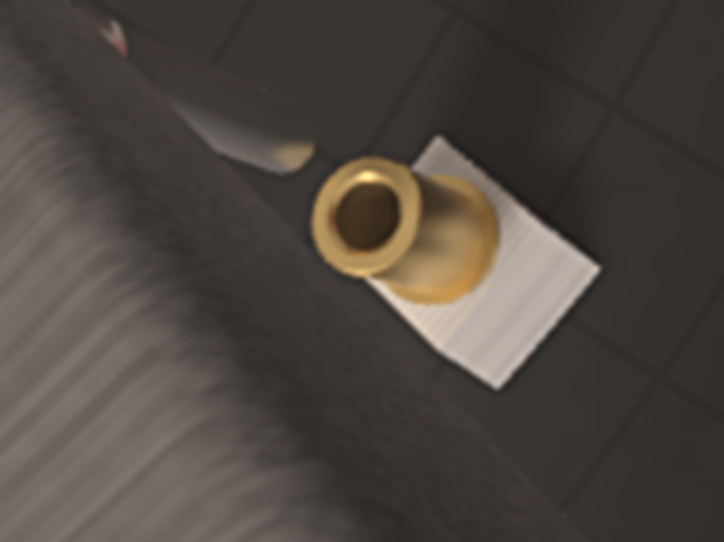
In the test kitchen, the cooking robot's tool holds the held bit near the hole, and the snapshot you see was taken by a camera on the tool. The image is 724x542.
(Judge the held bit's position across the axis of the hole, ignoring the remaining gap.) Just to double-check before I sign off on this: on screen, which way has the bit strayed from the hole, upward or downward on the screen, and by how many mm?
Upward, 5.9 mm
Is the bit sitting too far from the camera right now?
Yes
